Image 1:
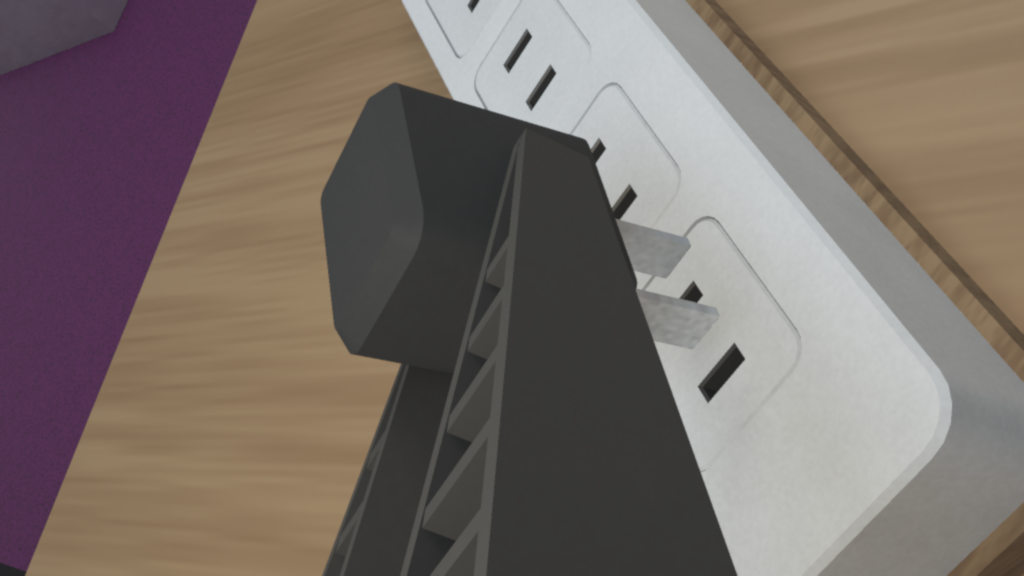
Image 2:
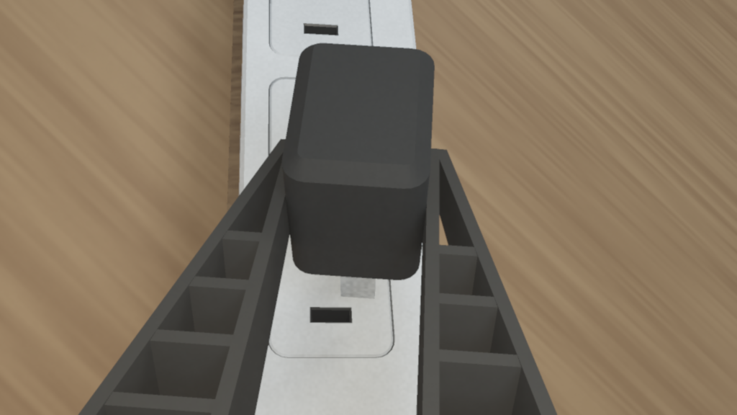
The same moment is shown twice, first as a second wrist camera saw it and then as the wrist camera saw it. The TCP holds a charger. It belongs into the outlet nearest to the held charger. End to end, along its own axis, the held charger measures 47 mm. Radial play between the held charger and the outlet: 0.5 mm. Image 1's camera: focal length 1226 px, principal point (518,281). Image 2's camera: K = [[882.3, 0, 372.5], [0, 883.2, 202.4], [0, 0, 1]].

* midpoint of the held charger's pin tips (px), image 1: (692,293)
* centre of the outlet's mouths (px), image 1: (700,340)
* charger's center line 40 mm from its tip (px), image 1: (408,224)
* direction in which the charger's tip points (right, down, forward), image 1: [0.87, 0.20, 0.44]
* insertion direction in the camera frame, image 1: [0.79, 0.25, 0.56]
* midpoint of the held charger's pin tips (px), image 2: (360,266)
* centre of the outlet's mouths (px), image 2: (329,284)
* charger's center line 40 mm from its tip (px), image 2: (361,130)
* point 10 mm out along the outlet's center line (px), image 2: (335,261)
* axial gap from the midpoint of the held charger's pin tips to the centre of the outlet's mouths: 5 mm
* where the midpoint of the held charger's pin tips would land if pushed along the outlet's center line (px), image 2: (357,277)
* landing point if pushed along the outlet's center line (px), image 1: (719,302)
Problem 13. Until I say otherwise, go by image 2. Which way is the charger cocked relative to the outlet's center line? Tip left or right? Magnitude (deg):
right, 8°
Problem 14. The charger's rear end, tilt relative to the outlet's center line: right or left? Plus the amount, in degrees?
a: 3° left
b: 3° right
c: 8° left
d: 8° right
c
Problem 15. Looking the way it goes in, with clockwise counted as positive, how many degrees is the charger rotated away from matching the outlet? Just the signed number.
+8
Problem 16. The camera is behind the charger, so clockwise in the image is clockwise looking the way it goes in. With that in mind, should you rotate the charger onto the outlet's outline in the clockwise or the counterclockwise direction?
Rotate it in the counterclockwise direction.
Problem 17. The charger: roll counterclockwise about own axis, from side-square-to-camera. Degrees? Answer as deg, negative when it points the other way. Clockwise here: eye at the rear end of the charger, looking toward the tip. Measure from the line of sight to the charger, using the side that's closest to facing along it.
-4
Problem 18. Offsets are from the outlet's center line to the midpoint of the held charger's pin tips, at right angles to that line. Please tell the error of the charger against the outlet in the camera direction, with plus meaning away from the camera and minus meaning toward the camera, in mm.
+3 mm
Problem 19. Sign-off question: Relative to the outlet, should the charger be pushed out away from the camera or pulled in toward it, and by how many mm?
In toward the camera, 3 mm
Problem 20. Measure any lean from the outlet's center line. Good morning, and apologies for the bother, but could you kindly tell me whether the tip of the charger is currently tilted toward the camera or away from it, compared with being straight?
Toward
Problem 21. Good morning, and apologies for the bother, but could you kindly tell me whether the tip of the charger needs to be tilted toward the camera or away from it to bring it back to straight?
Away
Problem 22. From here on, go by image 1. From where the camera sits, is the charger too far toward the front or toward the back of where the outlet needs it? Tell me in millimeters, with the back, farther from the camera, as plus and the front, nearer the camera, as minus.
-1 mm
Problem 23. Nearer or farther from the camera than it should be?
nearer
